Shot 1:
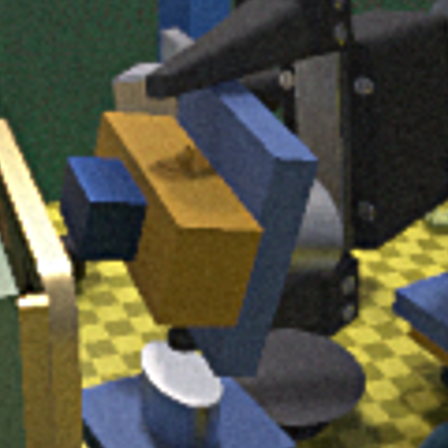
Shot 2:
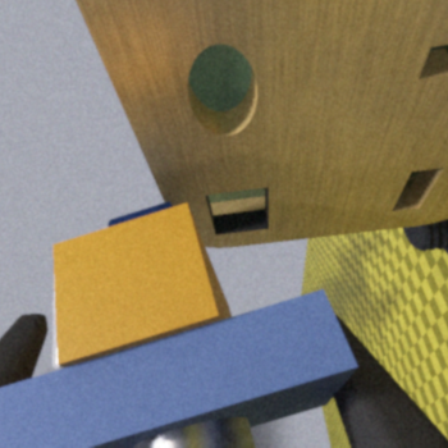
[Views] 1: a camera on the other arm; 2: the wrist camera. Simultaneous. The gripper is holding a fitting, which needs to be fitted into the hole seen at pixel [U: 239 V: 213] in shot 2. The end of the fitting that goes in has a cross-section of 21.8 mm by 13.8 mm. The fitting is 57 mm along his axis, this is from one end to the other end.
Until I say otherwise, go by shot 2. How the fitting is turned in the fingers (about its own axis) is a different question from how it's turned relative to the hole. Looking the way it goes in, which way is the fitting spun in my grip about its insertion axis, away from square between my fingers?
Counterclockwise
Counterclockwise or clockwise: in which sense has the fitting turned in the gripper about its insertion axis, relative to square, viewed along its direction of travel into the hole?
Counterclockwise
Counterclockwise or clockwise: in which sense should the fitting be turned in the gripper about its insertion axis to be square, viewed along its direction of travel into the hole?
Clockwise
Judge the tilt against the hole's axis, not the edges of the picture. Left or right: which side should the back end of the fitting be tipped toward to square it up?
Left
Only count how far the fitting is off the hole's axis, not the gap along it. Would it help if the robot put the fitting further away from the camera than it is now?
Yes
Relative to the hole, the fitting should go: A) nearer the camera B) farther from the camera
B
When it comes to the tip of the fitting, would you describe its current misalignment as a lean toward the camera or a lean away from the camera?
Away
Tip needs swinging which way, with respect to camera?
Toward the camera.
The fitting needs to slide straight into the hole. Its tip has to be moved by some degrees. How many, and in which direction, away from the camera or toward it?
2 degrees, toward the camera.
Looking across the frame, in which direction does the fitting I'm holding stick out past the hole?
To the left.
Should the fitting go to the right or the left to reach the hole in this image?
The right
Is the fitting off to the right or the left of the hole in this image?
The left
